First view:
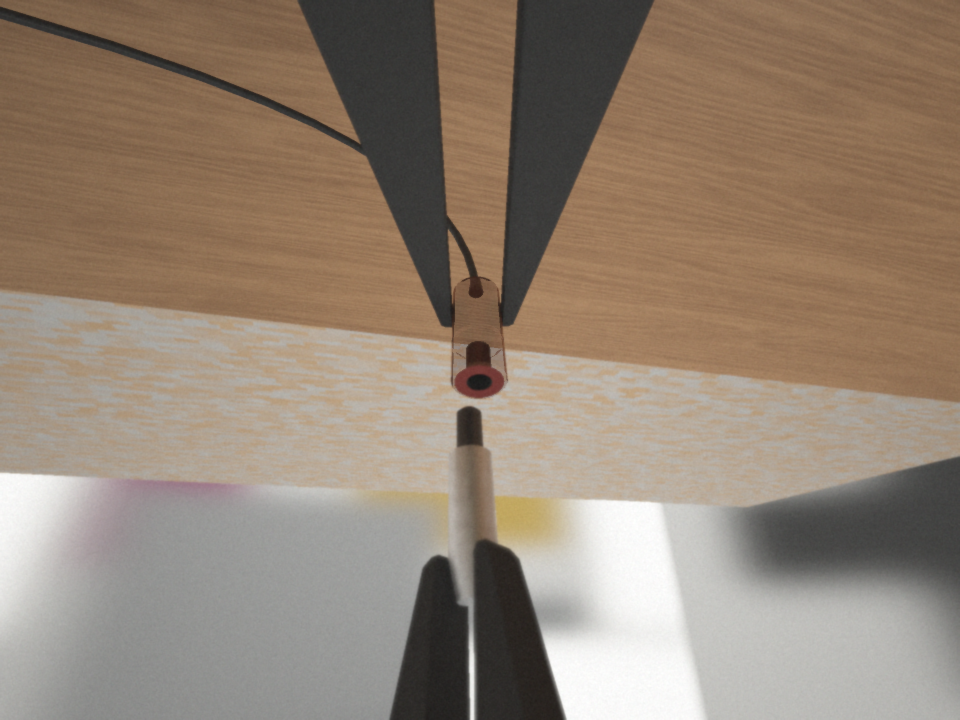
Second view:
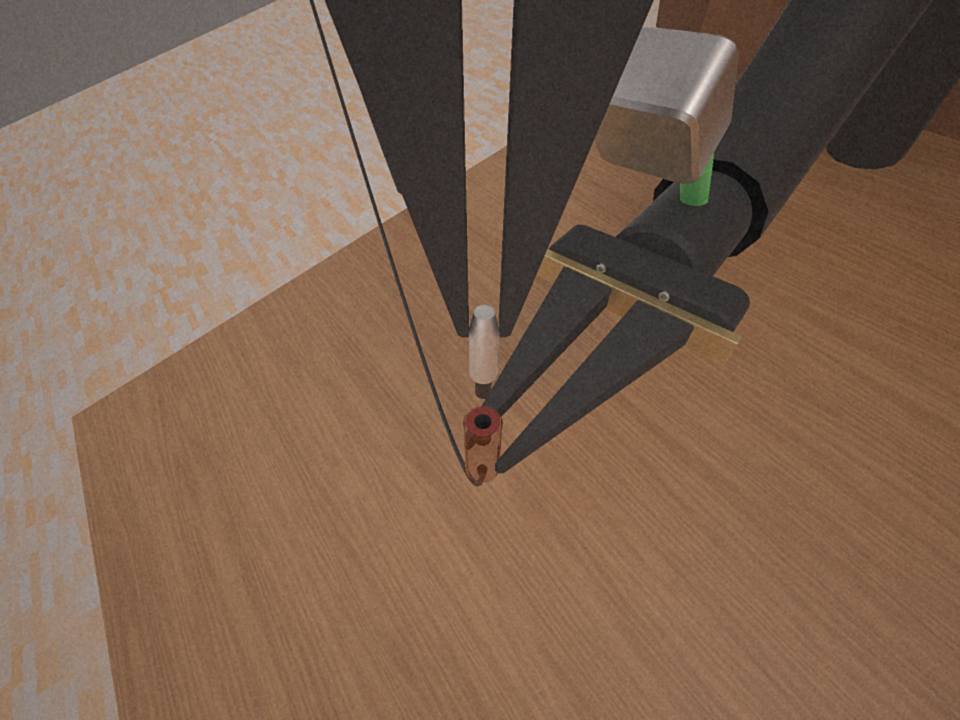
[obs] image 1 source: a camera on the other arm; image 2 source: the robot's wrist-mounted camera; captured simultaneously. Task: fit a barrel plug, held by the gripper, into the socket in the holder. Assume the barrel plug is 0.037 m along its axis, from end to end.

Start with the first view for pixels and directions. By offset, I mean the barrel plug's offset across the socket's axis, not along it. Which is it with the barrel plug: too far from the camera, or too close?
Too close to the camera, 3.1 mm.
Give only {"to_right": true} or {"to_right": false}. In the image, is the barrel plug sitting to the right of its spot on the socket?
{"to_right": false}
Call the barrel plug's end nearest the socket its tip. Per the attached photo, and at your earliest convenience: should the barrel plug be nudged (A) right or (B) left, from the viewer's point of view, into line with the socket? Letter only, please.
A
